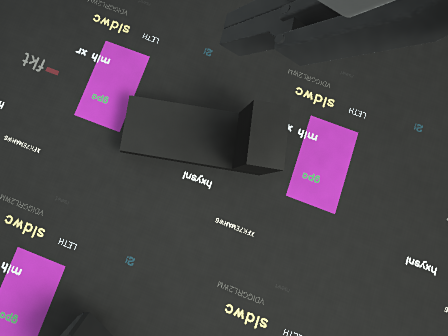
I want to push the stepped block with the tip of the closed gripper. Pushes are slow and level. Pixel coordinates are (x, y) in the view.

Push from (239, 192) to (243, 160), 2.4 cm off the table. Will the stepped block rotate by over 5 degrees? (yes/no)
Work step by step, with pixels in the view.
In the view, it goes mostly up.
The center of mass is at (219, 136).
The push's line passes right of the center of mass.
Pushing up, right of the center of mass, turns it counterclockwise.
Answer: yes
